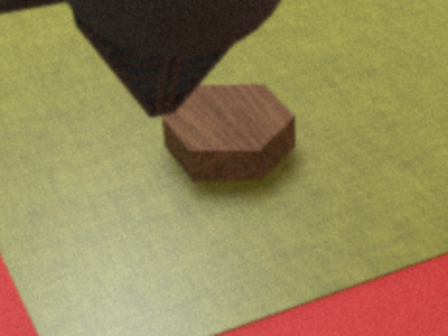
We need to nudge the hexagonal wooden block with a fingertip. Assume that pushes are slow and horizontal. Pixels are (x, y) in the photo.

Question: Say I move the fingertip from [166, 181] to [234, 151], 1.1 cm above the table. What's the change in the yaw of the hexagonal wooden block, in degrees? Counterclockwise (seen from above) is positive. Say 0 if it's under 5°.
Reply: 19
